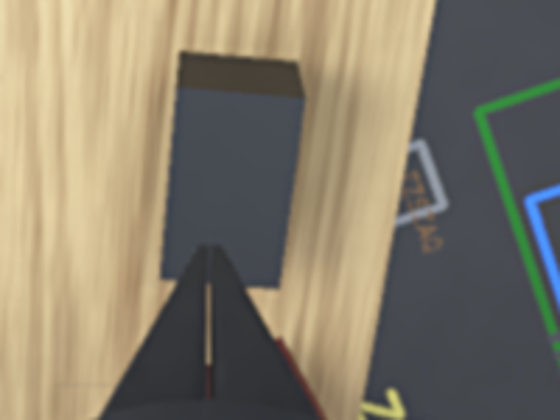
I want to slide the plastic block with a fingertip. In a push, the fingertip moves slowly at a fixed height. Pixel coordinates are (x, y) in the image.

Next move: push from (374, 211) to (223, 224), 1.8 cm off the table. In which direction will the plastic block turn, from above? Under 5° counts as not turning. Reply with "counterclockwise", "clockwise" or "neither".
clockwise
